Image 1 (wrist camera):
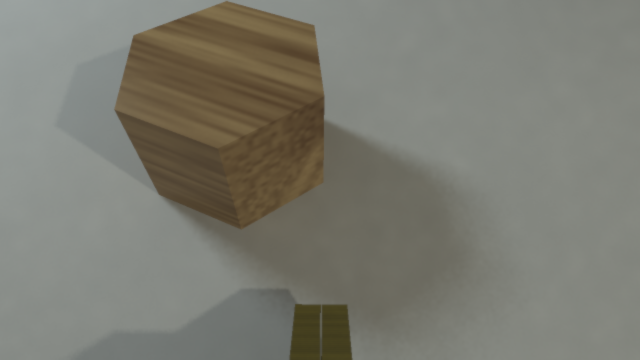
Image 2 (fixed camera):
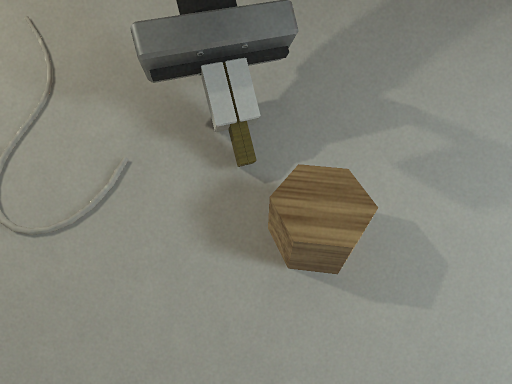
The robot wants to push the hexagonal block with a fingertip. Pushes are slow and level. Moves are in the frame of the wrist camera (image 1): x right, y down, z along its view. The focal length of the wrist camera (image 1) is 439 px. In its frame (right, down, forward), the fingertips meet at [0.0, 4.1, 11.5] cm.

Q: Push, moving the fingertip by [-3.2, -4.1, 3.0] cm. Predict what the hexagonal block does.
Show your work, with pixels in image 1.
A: The push goes from [321, 335] to [223, 178].
In image 1, it goes mostly up.
The center of mass is at [233, 113]. Projected to the push's height, it's at [239, 136].
The push's line passes left of the center of mass.
Pushing up, left of the center of mass, turns it clockwise.
Answer: It slides, and turns clockwise by about 20° (seen from above).
